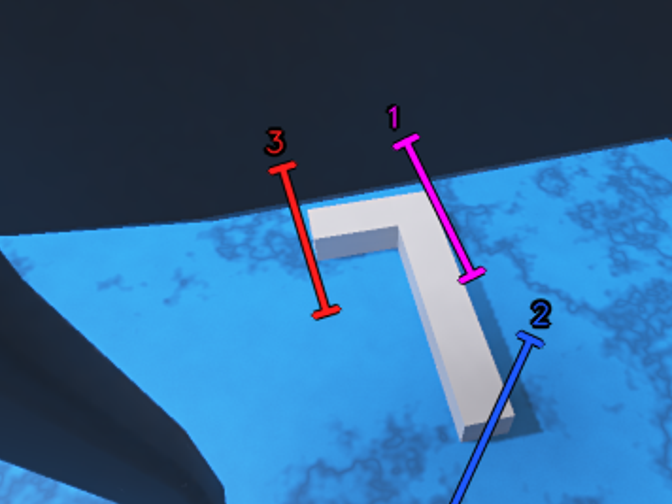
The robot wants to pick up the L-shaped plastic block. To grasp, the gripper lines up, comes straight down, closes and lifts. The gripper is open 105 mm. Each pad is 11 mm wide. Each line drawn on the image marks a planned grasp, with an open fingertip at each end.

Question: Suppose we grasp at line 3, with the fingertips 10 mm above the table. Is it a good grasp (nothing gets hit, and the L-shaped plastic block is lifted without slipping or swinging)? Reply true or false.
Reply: false
